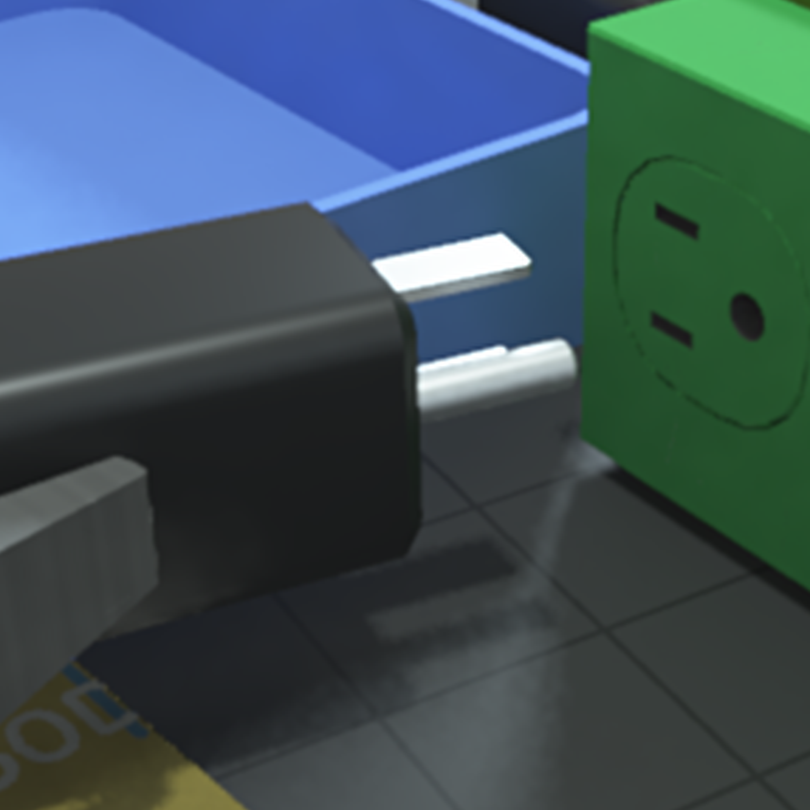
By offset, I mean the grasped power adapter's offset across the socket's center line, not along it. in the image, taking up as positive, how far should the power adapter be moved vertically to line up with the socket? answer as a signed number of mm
-2 mm
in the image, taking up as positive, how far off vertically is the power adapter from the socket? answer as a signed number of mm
+2 mm
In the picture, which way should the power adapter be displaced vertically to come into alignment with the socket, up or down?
Down
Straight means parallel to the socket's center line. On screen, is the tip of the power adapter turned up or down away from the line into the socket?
down
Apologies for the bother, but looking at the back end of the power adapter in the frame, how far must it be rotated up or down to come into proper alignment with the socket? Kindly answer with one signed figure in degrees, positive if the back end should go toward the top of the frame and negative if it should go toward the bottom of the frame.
-8°
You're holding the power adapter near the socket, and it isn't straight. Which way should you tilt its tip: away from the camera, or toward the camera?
away
